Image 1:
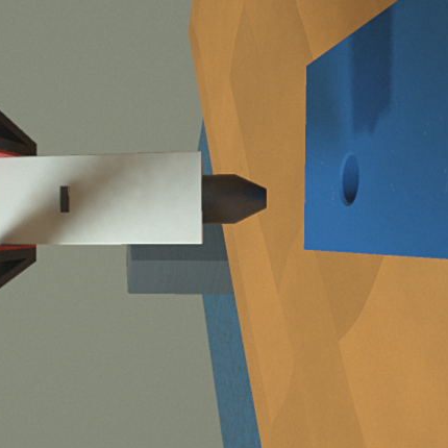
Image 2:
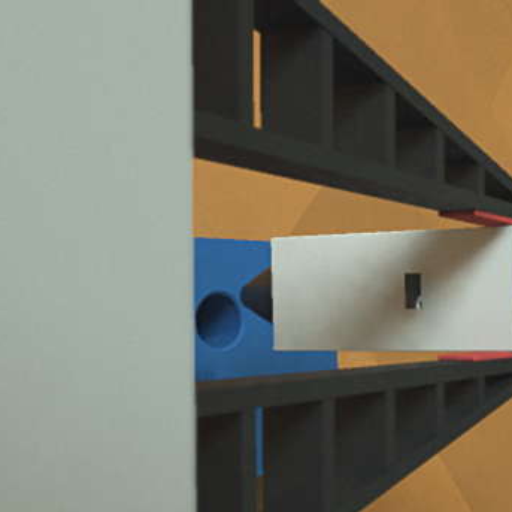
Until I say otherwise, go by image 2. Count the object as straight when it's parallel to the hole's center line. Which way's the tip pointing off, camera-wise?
Toward the camera.

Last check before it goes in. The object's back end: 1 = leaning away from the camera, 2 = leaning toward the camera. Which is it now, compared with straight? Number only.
1

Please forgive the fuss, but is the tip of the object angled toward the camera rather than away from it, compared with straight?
Yes

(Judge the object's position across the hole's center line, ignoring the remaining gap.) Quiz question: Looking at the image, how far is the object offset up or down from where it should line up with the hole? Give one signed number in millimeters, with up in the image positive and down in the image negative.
+4.6 mm

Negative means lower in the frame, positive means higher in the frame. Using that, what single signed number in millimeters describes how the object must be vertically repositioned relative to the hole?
-4.6 mm

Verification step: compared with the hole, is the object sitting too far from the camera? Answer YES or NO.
NO

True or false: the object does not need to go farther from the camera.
False

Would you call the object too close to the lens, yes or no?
Yes
